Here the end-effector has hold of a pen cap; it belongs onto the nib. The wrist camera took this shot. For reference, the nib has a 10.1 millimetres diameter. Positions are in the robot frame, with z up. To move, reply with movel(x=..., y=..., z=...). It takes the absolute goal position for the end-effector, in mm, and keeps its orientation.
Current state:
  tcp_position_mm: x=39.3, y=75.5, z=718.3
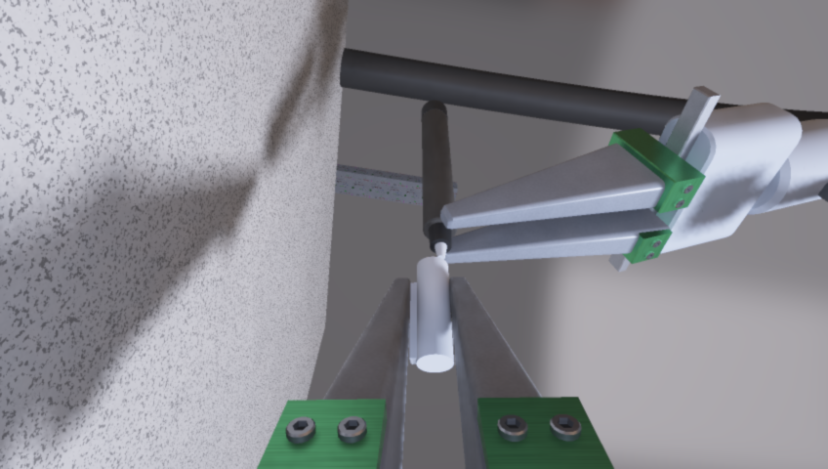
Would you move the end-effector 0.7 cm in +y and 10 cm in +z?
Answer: movel(x=39.3, y=82.5, z=818.3)
